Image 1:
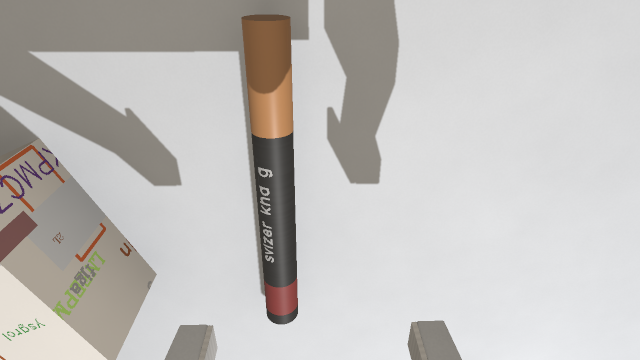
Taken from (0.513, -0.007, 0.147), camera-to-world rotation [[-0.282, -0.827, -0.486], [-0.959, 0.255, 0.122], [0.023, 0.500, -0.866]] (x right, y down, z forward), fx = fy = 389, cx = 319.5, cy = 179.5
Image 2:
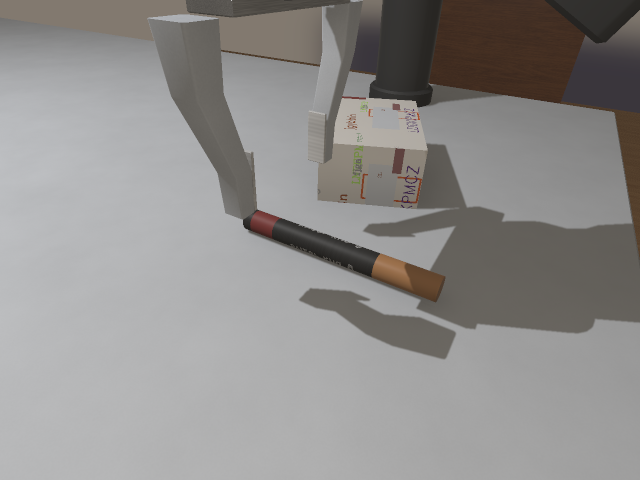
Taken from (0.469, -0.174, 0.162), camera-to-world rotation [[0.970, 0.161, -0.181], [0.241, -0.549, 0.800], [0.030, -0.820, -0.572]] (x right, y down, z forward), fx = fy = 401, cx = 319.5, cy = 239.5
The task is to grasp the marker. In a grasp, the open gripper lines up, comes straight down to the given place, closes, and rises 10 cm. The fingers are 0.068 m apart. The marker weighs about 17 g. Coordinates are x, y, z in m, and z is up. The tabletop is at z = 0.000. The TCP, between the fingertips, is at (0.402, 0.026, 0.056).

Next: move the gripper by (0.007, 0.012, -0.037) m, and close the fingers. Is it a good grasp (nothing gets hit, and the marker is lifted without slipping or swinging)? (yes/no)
no
